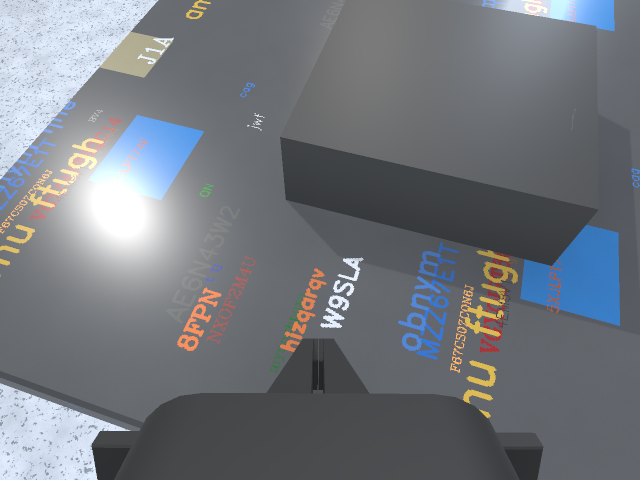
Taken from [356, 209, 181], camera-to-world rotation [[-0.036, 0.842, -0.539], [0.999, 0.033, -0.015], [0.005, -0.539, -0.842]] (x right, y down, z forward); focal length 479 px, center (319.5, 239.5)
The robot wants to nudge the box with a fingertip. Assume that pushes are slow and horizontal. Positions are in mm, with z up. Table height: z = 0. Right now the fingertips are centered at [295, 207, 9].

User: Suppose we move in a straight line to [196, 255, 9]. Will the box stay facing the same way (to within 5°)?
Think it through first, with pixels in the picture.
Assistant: The push goes from [318, 352] to [424, 156].
In the picture, it goes mostly up.
The center of mass is at [443, 111]. Projected to the push's height, it's at [437, 130].
The push's line passes through the center of mass.
Pushing up, through the center of mass, slides it with almost no turn.
Answer: Yes

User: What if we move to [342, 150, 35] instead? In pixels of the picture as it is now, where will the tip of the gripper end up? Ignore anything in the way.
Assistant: [103, 479]
